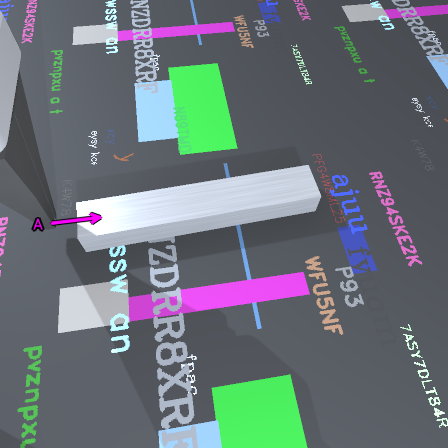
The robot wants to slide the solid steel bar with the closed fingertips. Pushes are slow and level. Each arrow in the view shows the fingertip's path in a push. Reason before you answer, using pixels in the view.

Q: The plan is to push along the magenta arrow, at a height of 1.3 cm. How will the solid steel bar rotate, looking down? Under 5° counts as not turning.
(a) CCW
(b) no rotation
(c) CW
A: Center of mass: (200, 207)
Path: (52, 223) to (99, 217)
The line of the push goes through the center of mass.
That leaves almost no lever to turn it.
Answer: b
